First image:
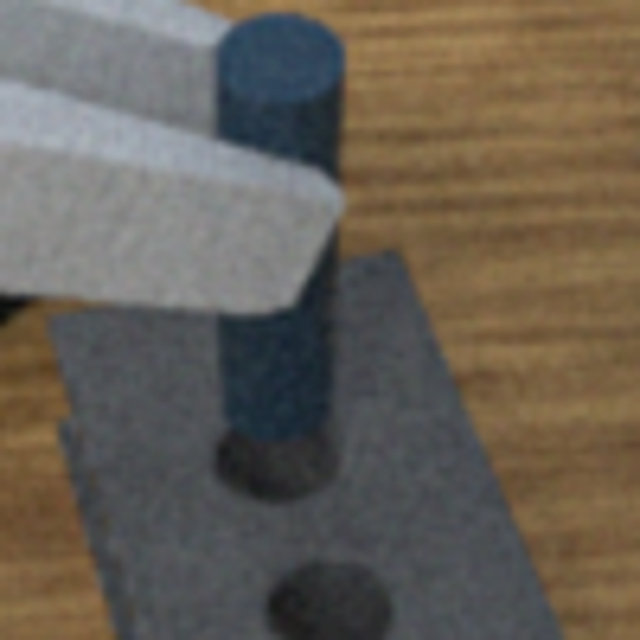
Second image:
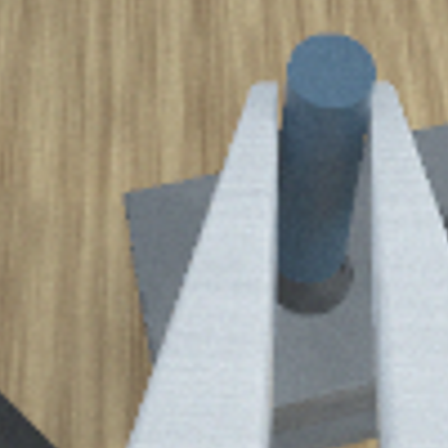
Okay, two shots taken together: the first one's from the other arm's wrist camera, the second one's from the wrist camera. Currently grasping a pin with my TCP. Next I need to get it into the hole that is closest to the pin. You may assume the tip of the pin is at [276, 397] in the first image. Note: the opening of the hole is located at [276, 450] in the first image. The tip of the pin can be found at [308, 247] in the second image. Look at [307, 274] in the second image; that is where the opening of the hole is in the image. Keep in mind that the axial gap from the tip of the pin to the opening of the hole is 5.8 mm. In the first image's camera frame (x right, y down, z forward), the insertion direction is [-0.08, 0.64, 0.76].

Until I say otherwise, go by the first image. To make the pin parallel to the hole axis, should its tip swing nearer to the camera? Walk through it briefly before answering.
If it were straight, the pin would be seen about 41° from end-on
It's seen about 38° from end-on
Its back end leans 41 - 38 = 3° nearer to the camera, so its tip points further from the camera
Answer: Yes
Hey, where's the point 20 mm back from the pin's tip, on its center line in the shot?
[278, 202]
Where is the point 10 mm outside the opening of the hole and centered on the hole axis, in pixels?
[277, 356]
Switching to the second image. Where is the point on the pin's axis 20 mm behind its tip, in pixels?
[321, 146]
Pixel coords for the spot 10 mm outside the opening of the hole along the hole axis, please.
[308, 227]
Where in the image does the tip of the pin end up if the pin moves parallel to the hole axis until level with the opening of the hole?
[307, 274]
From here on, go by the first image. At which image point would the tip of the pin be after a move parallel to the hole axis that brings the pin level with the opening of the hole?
[276, 451]
